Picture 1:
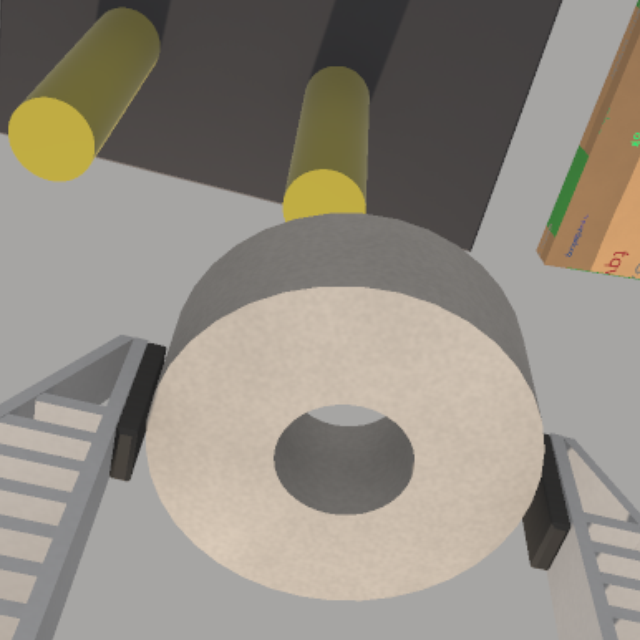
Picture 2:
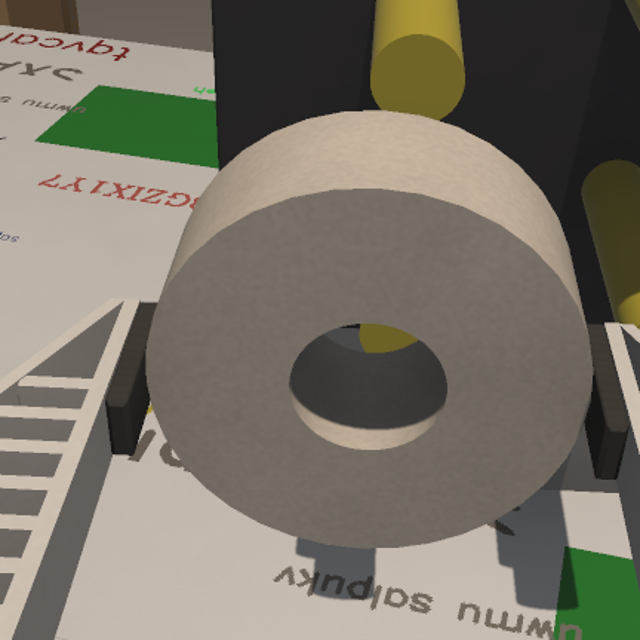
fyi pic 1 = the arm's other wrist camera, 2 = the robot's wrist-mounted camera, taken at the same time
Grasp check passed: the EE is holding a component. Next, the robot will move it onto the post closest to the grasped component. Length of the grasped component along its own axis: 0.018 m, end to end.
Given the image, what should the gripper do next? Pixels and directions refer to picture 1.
Shift the component 5.6 mm left and 2.3 mm away from the camera. Then slide it straight on.
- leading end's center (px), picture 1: x=348, y=376
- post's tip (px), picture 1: x=324, y=209
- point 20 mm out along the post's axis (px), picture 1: x=318, y=260
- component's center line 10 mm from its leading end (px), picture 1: x=345, y=422
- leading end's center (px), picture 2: x=373, y=295
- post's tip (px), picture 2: x=417, y=80
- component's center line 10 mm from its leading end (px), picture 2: x=370, y=345
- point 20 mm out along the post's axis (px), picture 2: x=418, y=136
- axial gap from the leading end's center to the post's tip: 56.4 mm
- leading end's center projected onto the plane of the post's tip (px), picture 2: x=383, y=98
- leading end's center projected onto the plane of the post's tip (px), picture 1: x=357, y=200
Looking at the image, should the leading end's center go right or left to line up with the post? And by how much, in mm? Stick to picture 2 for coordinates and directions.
5.2 mm right
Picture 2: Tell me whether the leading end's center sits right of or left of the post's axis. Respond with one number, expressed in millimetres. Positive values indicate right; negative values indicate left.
-5.2
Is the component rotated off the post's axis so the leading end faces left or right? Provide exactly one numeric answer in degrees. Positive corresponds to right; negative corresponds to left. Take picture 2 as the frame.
0
